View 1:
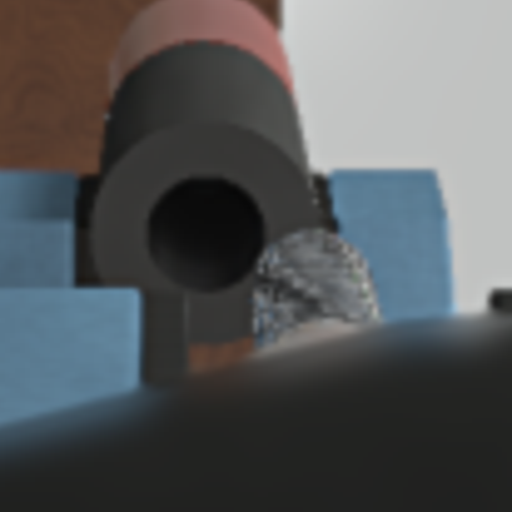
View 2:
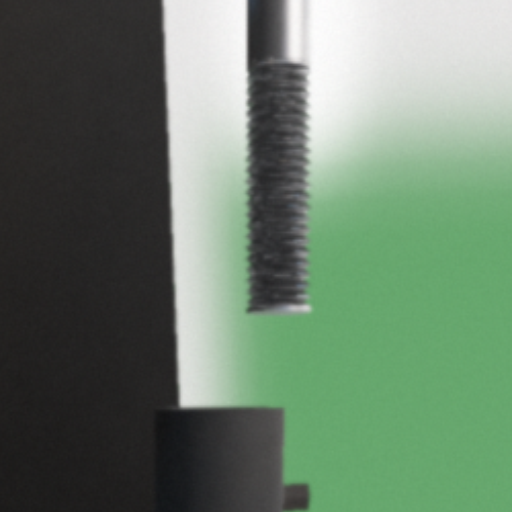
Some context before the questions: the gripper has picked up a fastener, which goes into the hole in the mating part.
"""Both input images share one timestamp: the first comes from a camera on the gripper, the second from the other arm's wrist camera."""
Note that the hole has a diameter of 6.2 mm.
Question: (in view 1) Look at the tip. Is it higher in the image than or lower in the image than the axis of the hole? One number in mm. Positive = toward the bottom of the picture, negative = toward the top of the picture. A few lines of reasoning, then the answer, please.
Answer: Tip at [311, 287], hole at [205, 234]
Gap along the axis ≈ 8.5 mm
Pushed straight in, it lands at [305, 248]
Its miss has a component of 14.3 px toward the bottom of the picture
Scale that way ≈ 18.91 px/mm
Offset = 14.3 / 18.91 = 0.8 mm
Final answer: 0.8
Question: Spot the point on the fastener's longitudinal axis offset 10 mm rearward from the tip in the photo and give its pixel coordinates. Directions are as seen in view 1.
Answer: [318, 331]
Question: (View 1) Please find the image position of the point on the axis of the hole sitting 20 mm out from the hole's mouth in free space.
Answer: [209, 331]
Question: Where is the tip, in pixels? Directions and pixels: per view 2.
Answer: [278, 312]
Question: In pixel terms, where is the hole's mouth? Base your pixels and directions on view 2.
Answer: [219, 407]
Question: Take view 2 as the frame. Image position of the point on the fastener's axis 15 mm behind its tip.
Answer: [278, 139]
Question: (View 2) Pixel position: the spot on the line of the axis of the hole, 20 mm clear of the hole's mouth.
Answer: [221, 181]
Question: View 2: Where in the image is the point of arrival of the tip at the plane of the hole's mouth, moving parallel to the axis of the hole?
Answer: [276, 408]
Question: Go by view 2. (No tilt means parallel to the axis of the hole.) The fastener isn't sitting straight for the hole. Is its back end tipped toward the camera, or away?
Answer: Away
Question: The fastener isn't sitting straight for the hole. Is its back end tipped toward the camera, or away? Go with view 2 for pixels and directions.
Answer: Away
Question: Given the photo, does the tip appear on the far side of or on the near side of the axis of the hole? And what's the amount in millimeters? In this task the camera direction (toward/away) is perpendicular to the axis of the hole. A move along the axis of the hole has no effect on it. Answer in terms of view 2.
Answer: 0.4 mm to the near side
